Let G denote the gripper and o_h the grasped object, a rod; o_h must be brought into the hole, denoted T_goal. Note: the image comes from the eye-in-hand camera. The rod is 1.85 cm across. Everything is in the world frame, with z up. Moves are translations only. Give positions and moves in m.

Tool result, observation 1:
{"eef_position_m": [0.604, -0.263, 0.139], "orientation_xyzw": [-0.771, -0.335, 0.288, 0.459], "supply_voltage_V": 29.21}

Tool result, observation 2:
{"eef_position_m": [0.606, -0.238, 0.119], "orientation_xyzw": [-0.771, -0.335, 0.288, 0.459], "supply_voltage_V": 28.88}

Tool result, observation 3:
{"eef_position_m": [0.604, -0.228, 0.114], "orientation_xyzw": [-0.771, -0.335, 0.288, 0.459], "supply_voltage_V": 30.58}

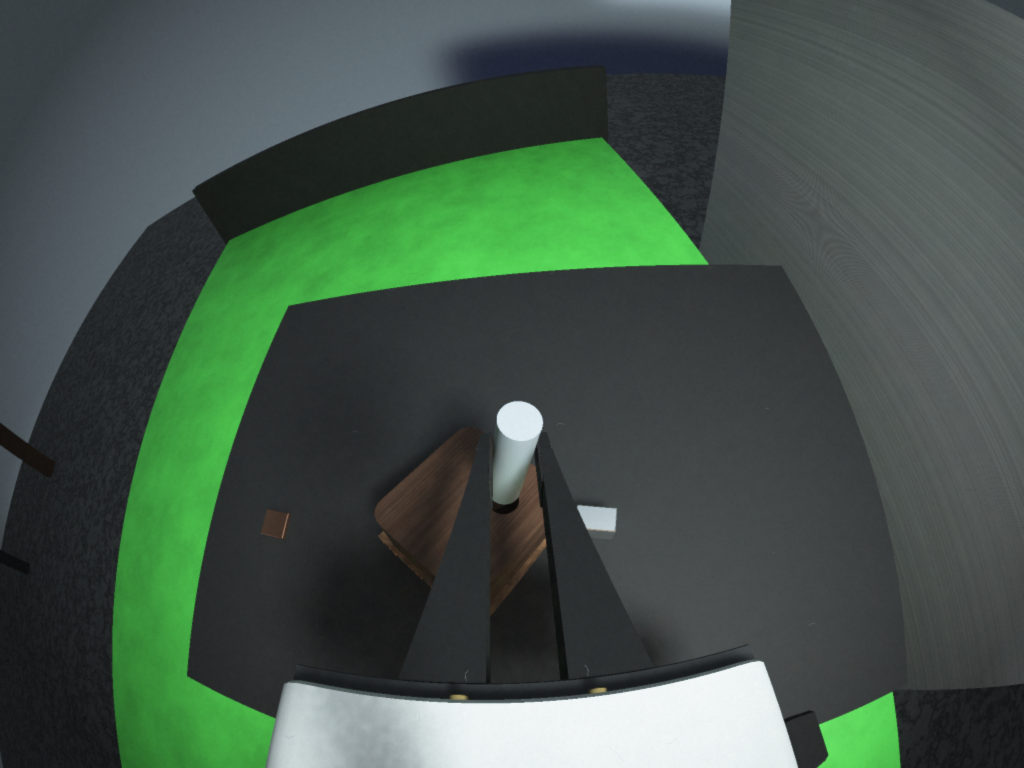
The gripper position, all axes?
[0.604, -0.228, 0.114]

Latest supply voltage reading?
30.58 V
